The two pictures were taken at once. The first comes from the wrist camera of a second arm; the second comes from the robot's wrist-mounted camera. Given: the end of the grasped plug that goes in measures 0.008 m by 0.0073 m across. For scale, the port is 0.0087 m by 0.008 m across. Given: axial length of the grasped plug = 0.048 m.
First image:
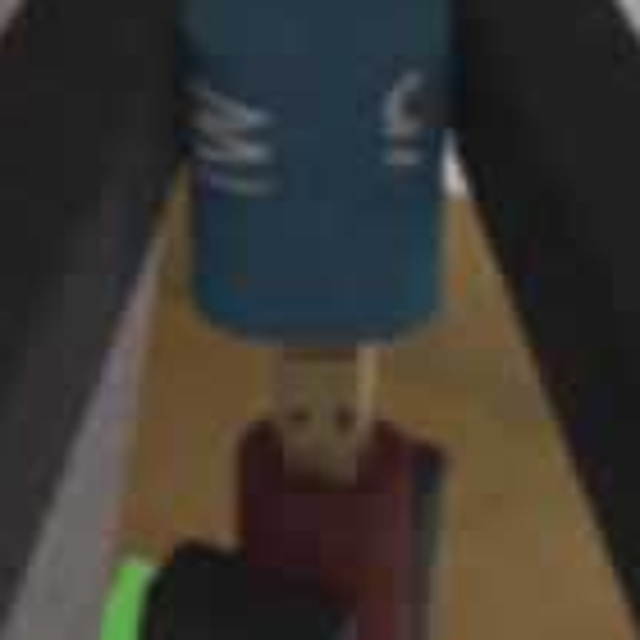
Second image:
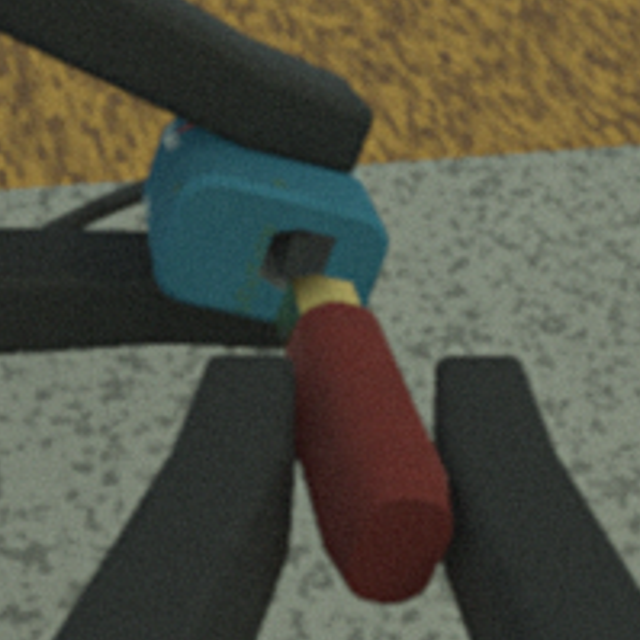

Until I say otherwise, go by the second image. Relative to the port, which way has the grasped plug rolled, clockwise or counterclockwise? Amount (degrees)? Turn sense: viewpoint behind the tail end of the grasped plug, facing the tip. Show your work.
Across its tip, its midline runs from (281, 297) to (339, 311)
Matched to the port, that would run from (281, 297) to (339, 311)
So it's rolled about 0°
Answer: 0°
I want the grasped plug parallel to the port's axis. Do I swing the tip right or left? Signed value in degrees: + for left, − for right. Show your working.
Tip at (311, 304)
30 mm back along its center line: (359, 443)
If it were straight, that would be at (360, 443)
The difference has a component of 0.4 px left
At about 10.01 px/mm, that's 0.4 / 10.01 = 0.0 mm
Its tail end leans asin(0.0 / 30) = 0° that way
Answer: 0
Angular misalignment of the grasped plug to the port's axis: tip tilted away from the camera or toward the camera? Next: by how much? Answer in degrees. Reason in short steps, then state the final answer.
If it were straight, the grasped plug would be seen about 30° from end-on
It's seen about 30° from end-on
Its tail end leans 30 - 30 = 0°
Answer: 0°
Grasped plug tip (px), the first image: (323, 327)
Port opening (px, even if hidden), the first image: (327, 208)
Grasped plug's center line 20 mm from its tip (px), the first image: (322, 529)
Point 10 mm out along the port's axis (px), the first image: (327, 316)
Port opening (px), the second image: (295, 260)
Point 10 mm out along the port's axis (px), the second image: (309, 297)
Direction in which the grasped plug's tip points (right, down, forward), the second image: [-0.21, -0.44, 0.87]
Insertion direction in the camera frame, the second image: [-0.21, -0.44, 0.87]
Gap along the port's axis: 11.2 mm
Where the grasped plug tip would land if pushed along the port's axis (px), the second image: (296, 263)
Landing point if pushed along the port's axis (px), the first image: (323, 207)
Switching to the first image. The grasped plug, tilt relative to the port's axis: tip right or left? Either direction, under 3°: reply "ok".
ok
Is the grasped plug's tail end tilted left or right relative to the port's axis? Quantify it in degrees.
0°
